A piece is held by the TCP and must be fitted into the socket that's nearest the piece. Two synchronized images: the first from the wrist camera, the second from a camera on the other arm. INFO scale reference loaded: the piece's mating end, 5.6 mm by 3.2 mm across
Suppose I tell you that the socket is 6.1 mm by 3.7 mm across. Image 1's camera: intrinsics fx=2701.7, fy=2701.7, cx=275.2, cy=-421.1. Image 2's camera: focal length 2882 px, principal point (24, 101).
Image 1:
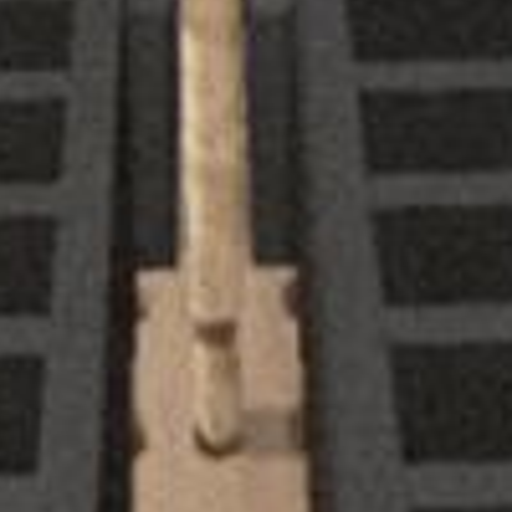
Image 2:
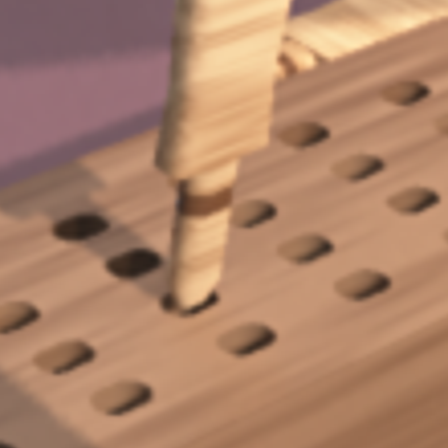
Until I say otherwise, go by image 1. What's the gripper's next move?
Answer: It's lined up and straight, so push it straight in.
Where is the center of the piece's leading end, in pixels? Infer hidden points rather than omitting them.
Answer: (218, 430)
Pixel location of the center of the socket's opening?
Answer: (218, 431)
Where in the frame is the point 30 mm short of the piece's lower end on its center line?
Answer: (212, 98)
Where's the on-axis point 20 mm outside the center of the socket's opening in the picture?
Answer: (214, 215)
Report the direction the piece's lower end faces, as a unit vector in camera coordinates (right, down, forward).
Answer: [0.01, 0.91, 0.40]
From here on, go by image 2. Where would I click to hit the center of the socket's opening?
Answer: (189, 300)
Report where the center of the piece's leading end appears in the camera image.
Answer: (189, 299)
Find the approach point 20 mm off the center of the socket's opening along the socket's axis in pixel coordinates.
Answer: (217, 107)
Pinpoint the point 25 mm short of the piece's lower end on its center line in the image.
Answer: (225, 55)
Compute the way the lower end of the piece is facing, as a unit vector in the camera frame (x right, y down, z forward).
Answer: [-0.09, 0.86, 0.50]
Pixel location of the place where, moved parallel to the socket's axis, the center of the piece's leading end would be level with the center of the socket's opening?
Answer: (189, 300)
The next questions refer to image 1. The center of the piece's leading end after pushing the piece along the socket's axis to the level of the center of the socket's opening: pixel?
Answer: (218, 431)
